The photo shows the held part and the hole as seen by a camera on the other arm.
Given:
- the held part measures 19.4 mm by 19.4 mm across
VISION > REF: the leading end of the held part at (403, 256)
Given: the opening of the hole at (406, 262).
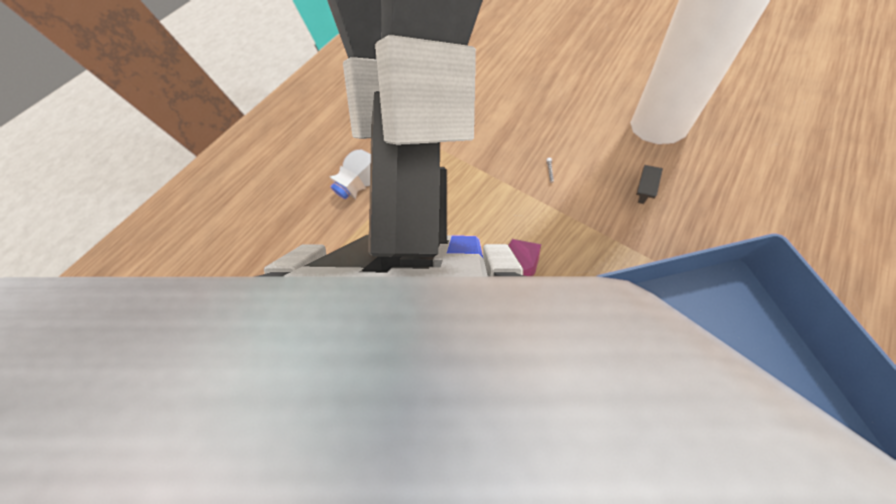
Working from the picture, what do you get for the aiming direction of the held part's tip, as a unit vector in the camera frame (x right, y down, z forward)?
[-0.02, 1.00, 0.00]

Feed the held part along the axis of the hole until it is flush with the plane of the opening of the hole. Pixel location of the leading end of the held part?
(403, 261)

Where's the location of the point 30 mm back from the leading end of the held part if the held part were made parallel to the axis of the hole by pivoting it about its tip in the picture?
(400, 149)

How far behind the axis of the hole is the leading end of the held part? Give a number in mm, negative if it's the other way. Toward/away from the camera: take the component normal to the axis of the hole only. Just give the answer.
1.6

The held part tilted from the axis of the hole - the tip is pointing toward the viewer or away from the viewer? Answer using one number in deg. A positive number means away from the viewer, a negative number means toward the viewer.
-12

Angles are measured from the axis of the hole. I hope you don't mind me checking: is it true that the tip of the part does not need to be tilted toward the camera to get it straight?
Yes

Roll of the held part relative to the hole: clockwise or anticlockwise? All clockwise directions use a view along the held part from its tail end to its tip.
anticlockwise
